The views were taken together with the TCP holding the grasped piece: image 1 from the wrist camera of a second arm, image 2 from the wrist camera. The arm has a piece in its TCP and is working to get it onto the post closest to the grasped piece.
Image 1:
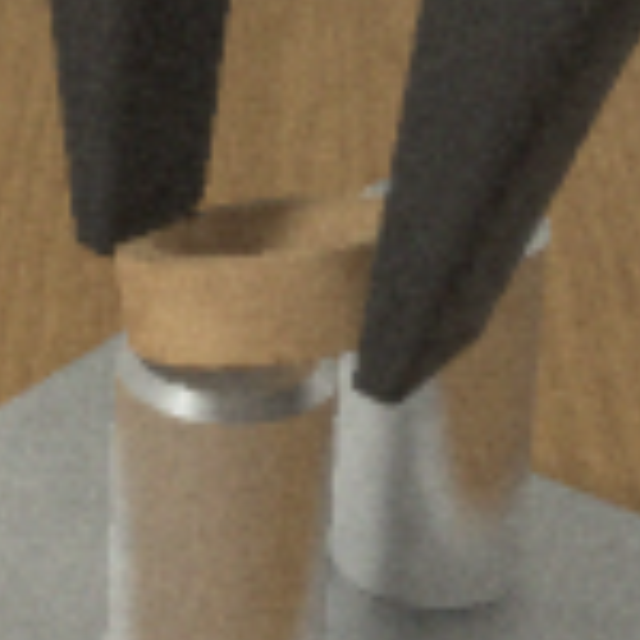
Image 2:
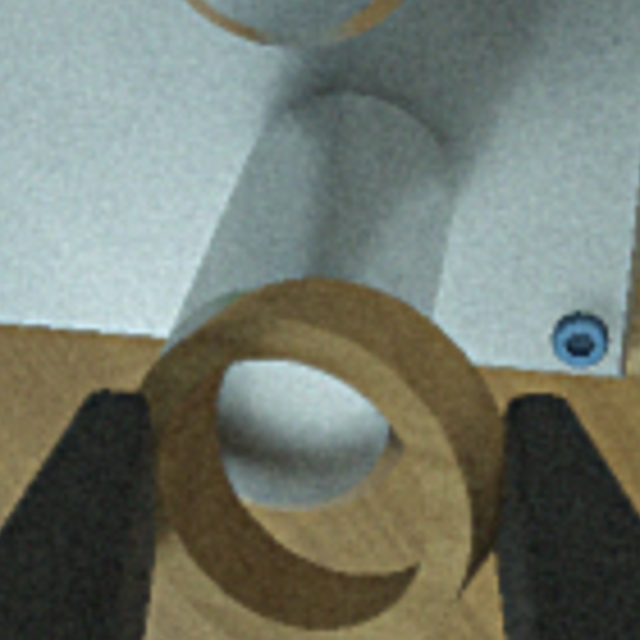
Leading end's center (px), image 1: (279, 326)
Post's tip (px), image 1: (228, 349)
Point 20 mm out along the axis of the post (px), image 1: (235, 173)
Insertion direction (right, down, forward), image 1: [-0.02, 0.96, 0.29]
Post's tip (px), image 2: (279, 414)
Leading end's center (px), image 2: (340, 448)
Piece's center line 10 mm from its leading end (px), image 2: (290, 497)
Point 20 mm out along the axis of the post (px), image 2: (237, 547)
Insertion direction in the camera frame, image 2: [0.16, -0.48, 0.86]
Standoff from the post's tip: 4.7 mm
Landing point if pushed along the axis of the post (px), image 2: (347, 419)
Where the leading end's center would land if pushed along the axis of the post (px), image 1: (277, 367)
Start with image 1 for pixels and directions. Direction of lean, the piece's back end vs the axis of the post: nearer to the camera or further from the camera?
Further
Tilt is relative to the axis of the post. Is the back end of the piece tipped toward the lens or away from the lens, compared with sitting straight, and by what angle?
Away from the lens, 14.2°
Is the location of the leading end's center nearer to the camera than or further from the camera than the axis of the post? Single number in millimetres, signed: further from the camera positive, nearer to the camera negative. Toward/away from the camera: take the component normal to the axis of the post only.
-3.2
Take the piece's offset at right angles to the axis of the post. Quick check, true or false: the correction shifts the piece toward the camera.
False
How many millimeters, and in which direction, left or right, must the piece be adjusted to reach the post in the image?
5.1 mm, left
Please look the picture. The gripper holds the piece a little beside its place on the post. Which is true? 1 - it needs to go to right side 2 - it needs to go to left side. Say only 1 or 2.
2
